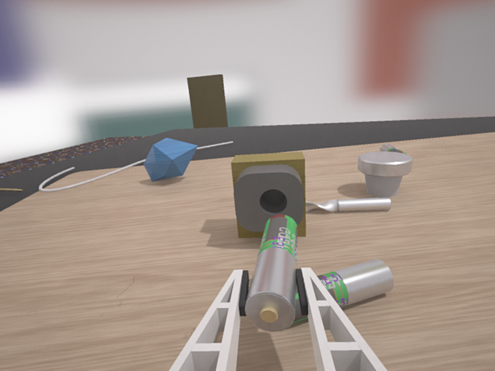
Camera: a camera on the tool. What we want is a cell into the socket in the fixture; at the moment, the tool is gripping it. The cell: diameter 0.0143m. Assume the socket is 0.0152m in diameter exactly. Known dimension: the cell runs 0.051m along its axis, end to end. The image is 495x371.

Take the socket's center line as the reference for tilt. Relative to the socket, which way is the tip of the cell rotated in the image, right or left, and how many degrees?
Right, 4.8 degrees

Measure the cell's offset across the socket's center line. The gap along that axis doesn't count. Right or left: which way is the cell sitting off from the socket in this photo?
right

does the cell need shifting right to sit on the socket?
no
